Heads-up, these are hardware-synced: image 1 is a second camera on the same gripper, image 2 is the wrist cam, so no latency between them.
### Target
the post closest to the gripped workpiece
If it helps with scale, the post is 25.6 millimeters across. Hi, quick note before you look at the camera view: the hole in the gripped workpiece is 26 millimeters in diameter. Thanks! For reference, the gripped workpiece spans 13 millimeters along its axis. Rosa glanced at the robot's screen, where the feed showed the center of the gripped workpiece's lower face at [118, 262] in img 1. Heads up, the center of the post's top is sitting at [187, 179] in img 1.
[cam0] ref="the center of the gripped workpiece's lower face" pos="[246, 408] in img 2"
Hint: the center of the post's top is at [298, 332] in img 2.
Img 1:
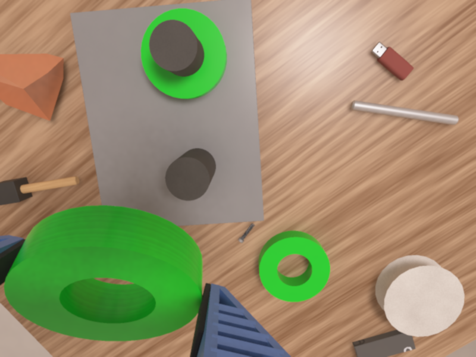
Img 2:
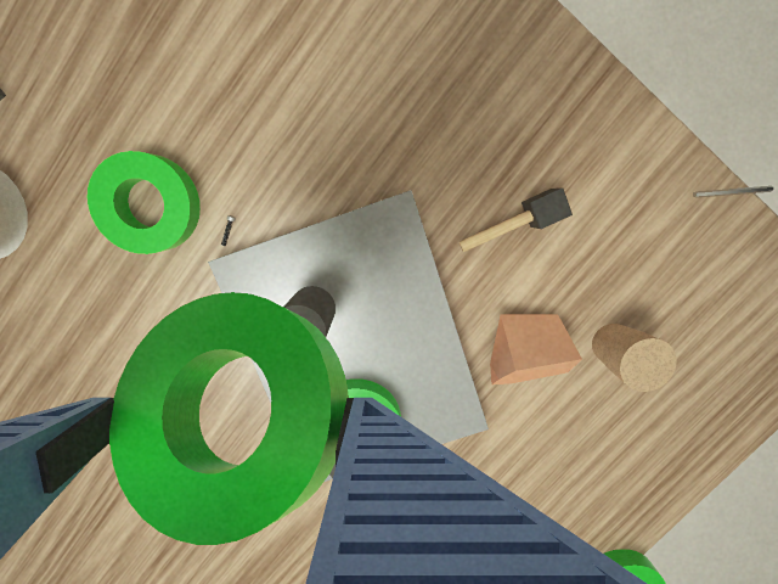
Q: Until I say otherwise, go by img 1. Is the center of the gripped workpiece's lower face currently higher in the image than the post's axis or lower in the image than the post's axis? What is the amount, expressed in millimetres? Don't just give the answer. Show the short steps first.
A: Leading end at [118, 262], post at [187, 179]
Gap along the axis ≈ 88.6 mm
Pushed straight on, it lands at [176, 191]
Its miss has a component of 12.6 px toward the bottom of the picture
Scale that way ≈ 1.69 px/mm
Offset = 12.6 / 1.69 = 7.5 mm
So: Lower, 7.5 mm
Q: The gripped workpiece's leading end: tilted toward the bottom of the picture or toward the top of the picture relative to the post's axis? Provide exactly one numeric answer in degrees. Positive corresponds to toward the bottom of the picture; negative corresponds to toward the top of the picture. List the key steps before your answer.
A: Leading end at [118, 262]
10 mm back along its center line: [111, 291]
If it were straight, that would be at [105, 278]
The difference has a component of 15.7 px toward the bottom of the picture
At about 3.18 px/mm, that's 15.7 / 3.18 = 4.9 mm
Its back end leans asin(4.9 / 10) = 29° that way, so its leading end points toward the top of the picture
So: -29
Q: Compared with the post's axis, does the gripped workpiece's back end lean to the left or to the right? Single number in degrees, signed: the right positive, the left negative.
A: +5
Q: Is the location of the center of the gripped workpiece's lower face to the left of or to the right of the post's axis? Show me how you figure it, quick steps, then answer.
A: Leading end at [118, 262], post at [187, 179]
Gap along the axis ≈ 88.6 mm
Pushed straight on, it lands at [176, 191]
Its miss has a component of 11.8 px to the left
Scale that way ≈ 1.73 px/mm
Offset = 11.8 / 1.73 = 6.8 mm
So: Left
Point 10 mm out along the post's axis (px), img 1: [184, 183]
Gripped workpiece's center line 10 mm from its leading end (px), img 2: [224, 409]
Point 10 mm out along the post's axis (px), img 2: [293, 339]
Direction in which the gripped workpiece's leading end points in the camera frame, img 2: [0.19, 0.26, 0.95]
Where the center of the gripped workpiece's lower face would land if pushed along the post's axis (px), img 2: [307, 313]
